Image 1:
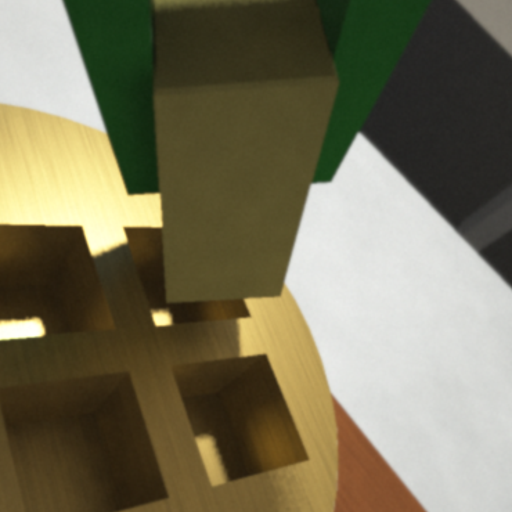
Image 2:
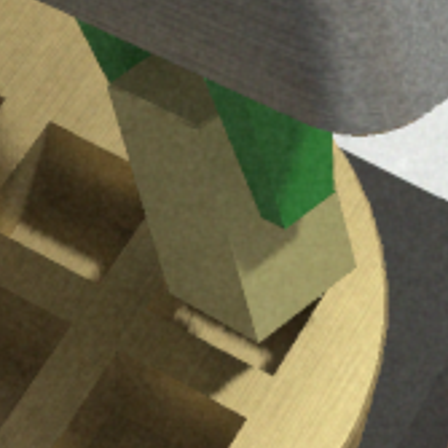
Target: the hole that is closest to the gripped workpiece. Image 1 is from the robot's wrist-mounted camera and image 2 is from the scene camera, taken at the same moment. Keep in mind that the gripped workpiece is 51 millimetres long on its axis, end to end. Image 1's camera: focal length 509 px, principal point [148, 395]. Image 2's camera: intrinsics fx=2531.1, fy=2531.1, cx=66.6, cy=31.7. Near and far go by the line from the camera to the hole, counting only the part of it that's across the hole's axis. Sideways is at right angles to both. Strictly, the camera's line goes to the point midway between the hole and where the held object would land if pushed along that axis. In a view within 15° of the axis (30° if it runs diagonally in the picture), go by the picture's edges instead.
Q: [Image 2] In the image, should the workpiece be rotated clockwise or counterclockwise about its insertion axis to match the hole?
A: counterclockwise
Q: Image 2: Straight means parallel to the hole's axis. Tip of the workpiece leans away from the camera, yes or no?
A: No
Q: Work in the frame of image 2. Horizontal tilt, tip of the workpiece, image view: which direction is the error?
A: Right
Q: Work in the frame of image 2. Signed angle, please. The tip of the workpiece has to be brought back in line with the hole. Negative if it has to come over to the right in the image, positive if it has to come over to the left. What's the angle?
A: 20°
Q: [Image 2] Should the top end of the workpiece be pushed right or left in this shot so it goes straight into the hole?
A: Right.
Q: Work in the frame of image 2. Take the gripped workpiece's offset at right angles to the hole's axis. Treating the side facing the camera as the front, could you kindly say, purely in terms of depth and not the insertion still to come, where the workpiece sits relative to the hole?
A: In front of it
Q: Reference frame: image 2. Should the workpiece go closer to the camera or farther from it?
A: Farther
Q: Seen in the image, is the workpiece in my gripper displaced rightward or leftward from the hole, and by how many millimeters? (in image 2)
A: Rightward, 3.5 mm
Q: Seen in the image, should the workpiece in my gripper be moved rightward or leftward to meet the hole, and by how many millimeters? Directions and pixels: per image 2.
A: Leftward, 3.5 mm
